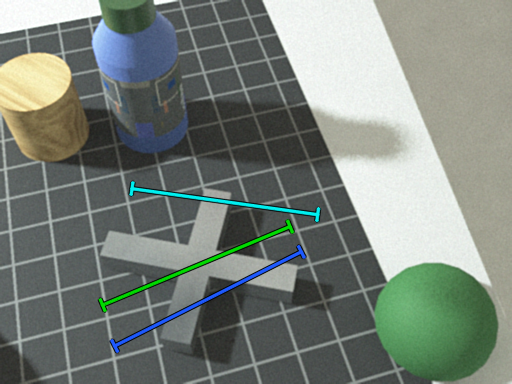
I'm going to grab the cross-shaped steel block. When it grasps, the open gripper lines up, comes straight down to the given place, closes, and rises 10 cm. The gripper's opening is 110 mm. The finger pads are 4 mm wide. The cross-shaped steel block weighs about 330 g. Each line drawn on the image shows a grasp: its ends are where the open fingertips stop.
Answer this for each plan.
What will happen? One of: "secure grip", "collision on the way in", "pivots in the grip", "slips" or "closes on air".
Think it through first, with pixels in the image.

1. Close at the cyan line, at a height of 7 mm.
Open fingertips: [132, 188] and [317, 214]
Way in: clear.
The fingers overlap it by 8 mm from their tips.
Width at the pads: 15 mm
Once gripped, the pads press on it head-on.
Weight: about 330 g
Center of mass: [199, 266], 45 mm horizontally from the middle of where it's gripped
The pads can hold that.
Answer: secure grip
